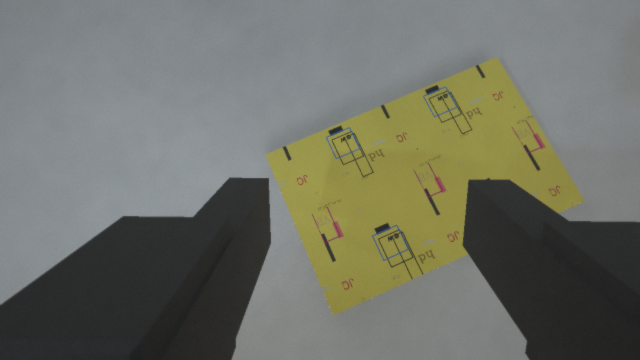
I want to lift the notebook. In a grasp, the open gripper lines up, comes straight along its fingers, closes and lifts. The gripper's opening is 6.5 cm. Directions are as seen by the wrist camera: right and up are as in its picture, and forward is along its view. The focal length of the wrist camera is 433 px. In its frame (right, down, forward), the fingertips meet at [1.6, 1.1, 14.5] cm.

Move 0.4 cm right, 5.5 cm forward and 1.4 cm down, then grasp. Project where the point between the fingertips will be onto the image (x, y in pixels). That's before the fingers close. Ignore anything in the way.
[363, 232]

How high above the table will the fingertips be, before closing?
1.3 cm

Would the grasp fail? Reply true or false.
true
